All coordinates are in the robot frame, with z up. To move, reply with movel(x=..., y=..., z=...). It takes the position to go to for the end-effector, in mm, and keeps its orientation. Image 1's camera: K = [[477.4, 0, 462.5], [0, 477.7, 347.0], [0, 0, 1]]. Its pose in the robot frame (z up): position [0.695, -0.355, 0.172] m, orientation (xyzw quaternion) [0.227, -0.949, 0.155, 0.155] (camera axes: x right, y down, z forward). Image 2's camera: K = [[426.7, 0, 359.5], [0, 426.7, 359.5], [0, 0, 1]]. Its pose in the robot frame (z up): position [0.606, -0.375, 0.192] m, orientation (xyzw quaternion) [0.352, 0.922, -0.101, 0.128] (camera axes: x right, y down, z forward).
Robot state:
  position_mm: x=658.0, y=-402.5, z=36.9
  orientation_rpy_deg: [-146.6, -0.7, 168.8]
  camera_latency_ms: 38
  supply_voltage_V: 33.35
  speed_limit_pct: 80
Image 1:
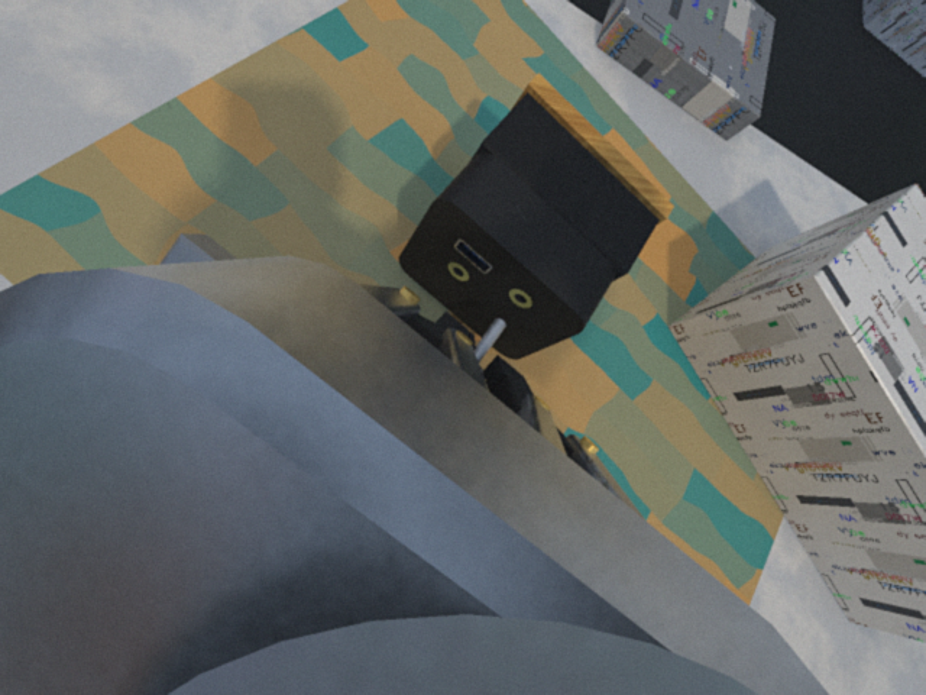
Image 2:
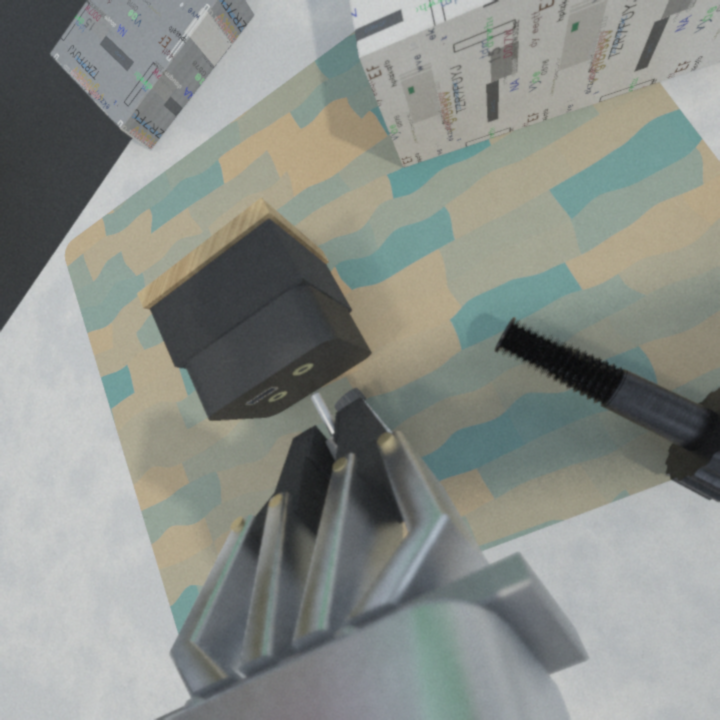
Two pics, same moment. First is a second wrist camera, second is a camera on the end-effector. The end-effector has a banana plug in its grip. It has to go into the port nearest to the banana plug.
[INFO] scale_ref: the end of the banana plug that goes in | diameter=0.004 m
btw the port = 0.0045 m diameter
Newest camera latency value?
38 ms

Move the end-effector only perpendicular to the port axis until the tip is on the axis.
movel(x=657.4, y=-402.4, z=37.7)

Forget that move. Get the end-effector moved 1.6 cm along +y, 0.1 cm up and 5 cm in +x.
movel(x=708.0, y=-386.5, z=37.9)
